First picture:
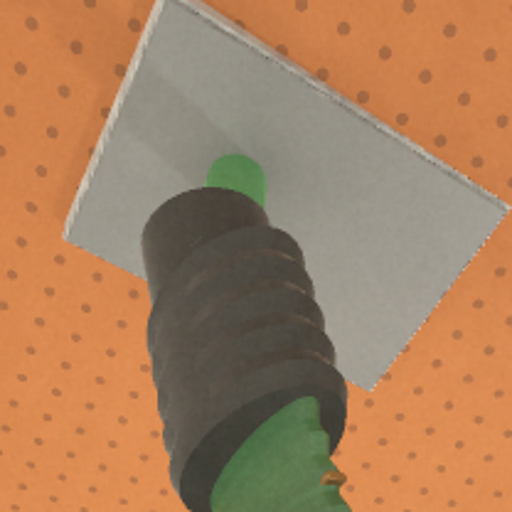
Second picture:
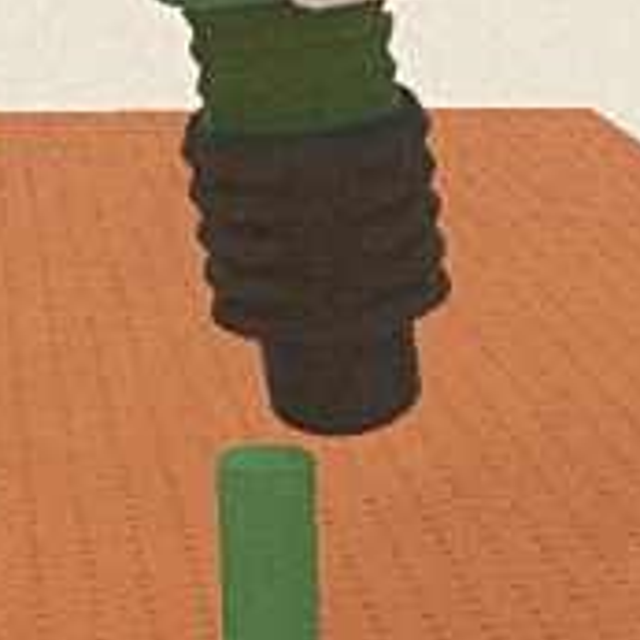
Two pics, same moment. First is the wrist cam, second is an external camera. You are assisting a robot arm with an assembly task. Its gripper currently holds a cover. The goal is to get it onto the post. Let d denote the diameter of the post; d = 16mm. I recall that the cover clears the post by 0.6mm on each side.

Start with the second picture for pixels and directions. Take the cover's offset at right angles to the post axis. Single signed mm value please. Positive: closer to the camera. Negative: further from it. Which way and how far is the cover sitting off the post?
-7.9

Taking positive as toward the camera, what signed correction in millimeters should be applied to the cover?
+7.9 mm

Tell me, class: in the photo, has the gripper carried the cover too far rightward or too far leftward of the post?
It has carried it too far rightward.

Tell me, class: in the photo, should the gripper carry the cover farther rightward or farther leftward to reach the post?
It should carry it farther leftward.

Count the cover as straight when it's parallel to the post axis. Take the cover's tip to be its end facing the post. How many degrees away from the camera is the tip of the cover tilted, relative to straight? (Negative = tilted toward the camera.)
20°

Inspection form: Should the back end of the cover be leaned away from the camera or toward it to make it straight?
The back end should be leaned 20° away from the camera.

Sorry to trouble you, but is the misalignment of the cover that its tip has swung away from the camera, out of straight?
Yes

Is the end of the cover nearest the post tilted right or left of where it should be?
right

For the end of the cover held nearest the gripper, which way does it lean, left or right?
left

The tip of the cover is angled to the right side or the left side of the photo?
It is angled to the right side.
